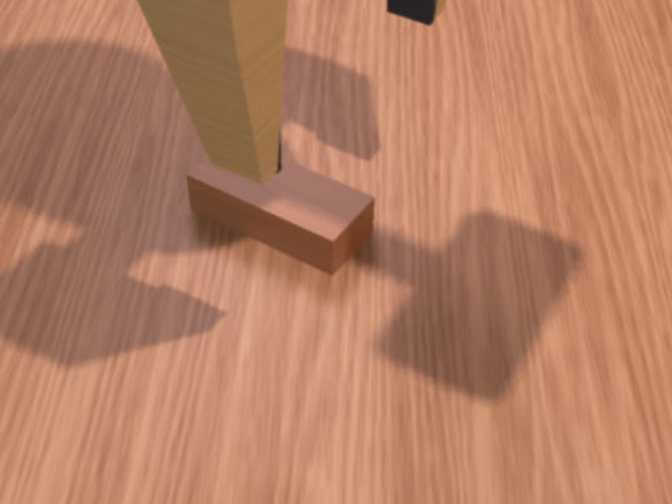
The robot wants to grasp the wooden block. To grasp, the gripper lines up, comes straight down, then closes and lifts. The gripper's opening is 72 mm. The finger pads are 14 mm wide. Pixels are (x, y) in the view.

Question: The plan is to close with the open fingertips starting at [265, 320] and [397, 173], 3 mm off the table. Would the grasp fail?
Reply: No
